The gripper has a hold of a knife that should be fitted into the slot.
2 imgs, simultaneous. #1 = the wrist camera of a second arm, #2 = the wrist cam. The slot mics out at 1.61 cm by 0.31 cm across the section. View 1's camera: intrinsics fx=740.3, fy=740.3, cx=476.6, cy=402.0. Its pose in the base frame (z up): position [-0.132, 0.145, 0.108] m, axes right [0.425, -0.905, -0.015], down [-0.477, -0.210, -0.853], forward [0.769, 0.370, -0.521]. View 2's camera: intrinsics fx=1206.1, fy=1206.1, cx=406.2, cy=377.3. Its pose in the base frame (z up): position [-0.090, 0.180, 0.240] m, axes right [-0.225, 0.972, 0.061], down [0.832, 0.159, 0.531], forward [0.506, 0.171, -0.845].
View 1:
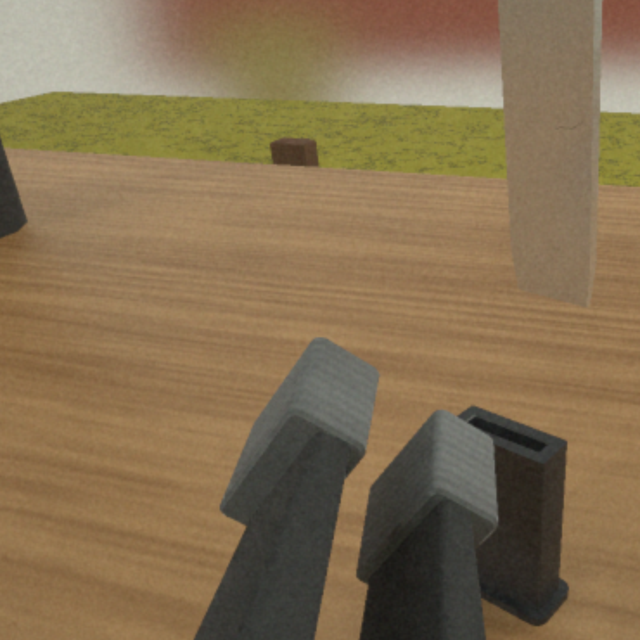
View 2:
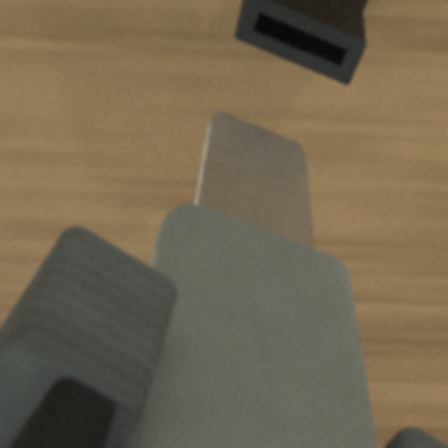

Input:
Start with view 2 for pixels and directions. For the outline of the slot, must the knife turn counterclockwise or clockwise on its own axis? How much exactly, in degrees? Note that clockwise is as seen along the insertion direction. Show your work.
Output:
Across its tip, its midline runs from (216,112) to (297,145)
Matched to the slot, that would run from (216,112) to (297,145)
So it's rolled about 0°
Answer: 0°
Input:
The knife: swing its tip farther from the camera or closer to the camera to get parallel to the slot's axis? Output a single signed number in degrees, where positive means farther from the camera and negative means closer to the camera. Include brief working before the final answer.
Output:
If it were straight, the knife would be seen about 21° from end-on
It's seen about 15° from end-on
Its tail end leans 21 - 15 = 6° closer to the camera, so its tip points farther from the camera
Answer: -6
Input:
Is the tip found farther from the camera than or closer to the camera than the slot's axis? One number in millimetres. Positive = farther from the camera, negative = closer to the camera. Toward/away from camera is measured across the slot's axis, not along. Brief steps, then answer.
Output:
View 2: tip at (257,129), slot at (301,40)
View 1: tip at (553,296), slot at (505,432)
Let g be the gap along the axis, d the offset away from view 2's camera, and s the offset to the right in view 2
s ≈ -5.9 mm
In view 2 it looks 13.9 mm out along the axis: 0.28 g + 0.96 d + 0.05 s = 13.9
In view 1 it looks 23.1 mm out along the axis: 0.83 g + 0.53 d + 0.17 s = 23.1
Solving: g = 24.1 mm, d = 7.8 mm
Answer: 7.8
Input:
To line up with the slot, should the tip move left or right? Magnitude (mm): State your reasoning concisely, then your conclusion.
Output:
Tip at (257,129), slot at (301,40)
Gap along the axis ≈ 24.1 mm
Pushed straight in, it lands at (263,79)
Its miss has a component of 34.2 px left
Scale that way ≈ 5.84 px/mm
Offset = 34.2 / 5.84 = 5.9 mm
Answer: Right, 5.9 mm
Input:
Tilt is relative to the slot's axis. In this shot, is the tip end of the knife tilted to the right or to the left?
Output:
It's tilted to the left.
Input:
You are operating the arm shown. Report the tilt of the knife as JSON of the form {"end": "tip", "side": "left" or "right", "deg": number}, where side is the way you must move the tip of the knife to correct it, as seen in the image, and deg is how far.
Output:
{"end": "tip", "side": "right", "deg": 2}
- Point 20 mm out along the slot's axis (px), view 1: (506,332)
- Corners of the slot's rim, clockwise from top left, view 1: (465,422), (475,415), (548,443), (538,451)
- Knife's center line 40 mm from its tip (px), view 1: (549,39)
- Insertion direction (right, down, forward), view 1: [0.01, 0.85, 0.52]
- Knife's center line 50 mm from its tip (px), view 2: (254,238)
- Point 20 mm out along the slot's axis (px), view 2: (299,77)
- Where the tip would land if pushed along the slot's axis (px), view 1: (548,416)
